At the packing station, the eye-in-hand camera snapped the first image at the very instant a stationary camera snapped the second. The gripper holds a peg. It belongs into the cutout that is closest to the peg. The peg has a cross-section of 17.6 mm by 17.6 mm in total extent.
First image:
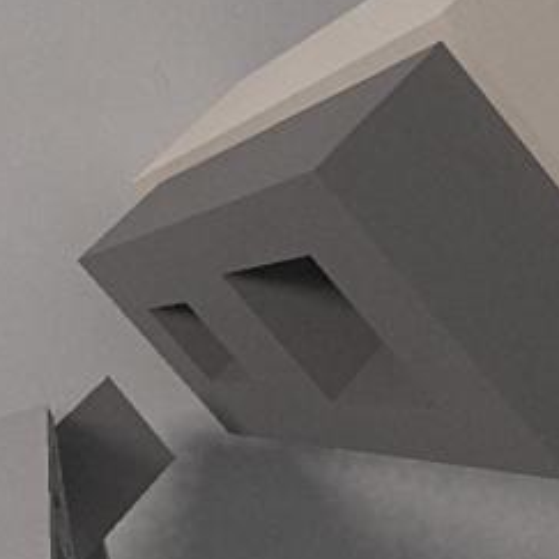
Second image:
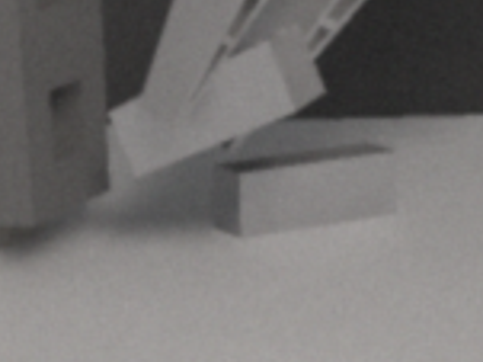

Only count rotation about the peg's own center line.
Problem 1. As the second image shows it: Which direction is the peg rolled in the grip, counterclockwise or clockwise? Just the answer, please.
counterclockwise
